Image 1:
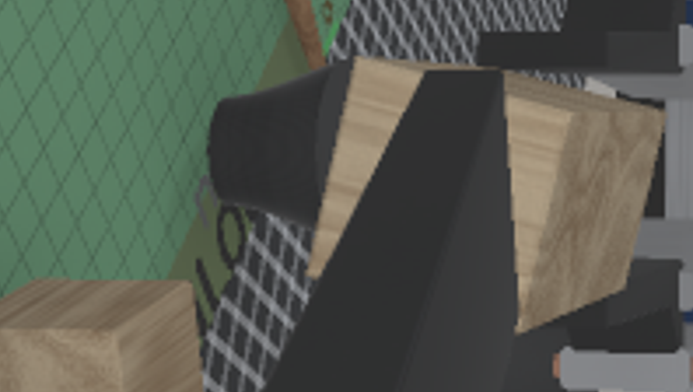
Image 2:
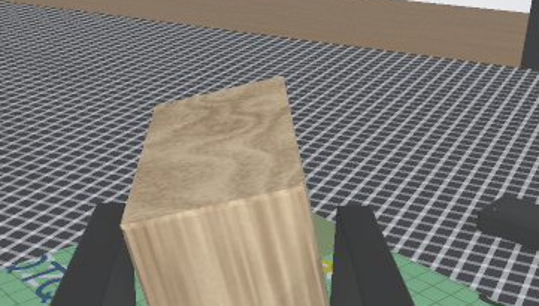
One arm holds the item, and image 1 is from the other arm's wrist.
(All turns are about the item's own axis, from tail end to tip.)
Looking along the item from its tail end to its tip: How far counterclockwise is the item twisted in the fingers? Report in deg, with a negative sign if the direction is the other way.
+14

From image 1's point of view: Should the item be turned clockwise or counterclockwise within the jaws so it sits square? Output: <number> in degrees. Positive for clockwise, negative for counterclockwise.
-14

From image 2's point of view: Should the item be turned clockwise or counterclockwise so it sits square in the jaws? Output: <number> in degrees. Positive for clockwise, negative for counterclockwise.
+14
